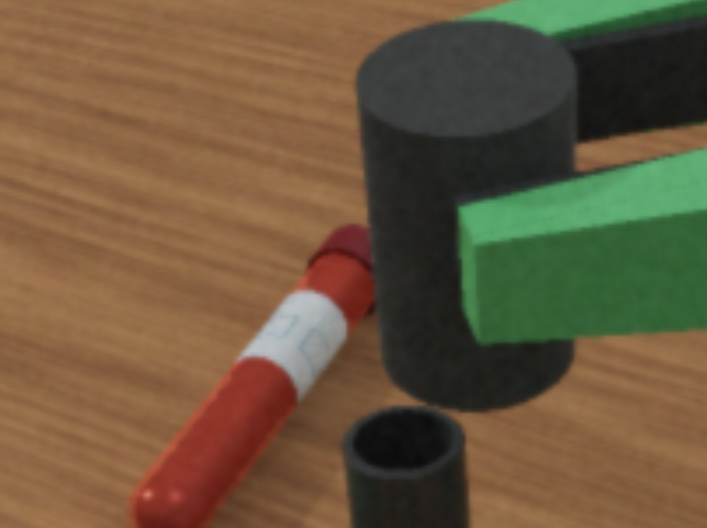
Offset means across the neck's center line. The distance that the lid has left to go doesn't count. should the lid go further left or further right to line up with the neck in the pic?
further left
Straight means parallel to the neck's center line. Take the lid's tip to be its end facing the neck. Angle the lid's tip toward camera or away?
toward
